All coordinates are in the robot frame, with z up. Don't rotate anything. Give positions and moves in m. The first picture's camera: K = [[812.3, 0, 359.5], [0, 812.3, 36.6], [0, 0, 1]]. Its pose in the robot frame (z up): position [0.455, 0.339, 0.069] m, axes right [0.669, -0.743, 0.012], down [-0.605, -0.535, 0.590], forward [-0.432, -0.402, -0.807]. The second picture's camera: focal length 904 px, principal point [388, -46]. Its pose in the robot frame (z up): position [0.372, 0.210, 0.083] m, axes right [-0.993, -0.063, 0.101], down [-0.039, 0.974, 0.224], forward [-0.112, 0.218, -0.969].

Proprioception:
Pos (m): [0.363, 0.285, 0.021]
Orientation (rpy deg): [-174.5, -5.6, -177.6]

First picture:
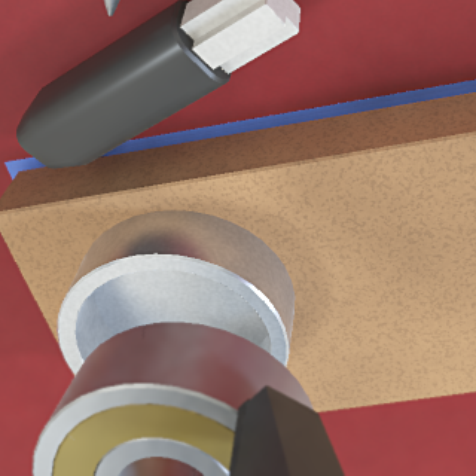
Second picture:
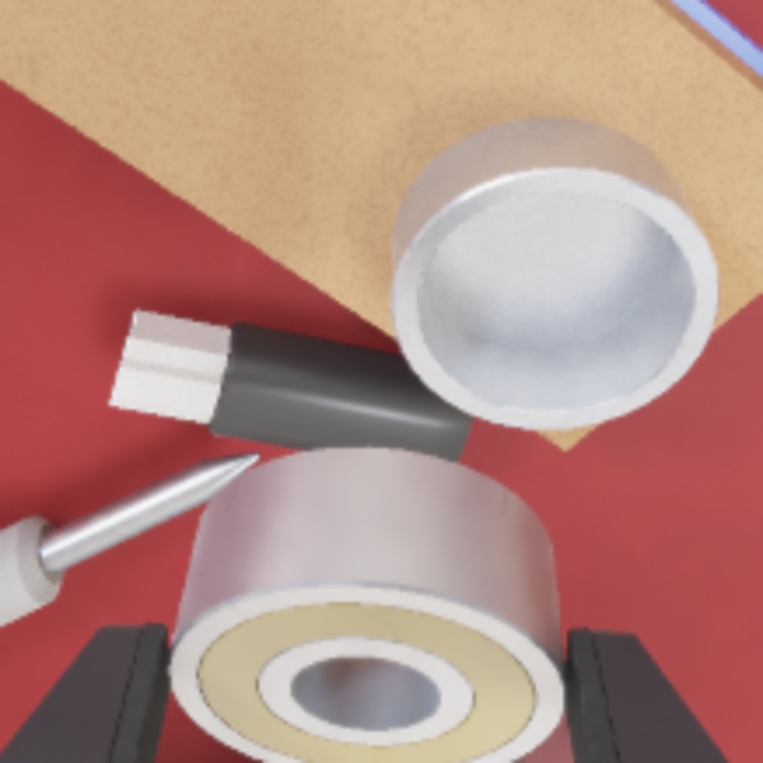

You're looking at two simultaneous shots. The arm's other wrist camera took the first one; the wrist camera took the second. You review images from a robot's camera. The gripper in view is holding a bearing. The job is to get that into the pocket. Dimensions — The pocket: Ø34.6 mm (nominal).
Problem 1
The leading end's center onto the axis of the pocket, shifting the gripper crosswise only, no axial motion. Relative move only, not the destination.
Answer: [-0.022, -0.003, 0.003]
